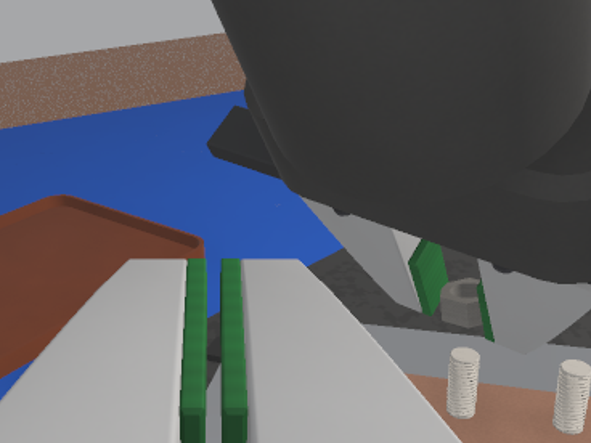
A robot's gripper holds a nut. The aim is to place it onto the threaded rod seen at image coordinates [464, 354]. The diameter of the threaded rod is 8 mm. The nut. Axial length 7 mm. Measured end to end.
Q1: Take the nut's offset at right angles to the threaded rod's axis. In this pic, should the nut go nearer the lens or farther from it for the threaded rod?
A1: Farther

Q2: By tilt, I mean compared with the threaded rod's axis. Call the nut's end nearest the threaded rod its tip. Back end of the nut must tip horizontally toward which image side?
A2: Right
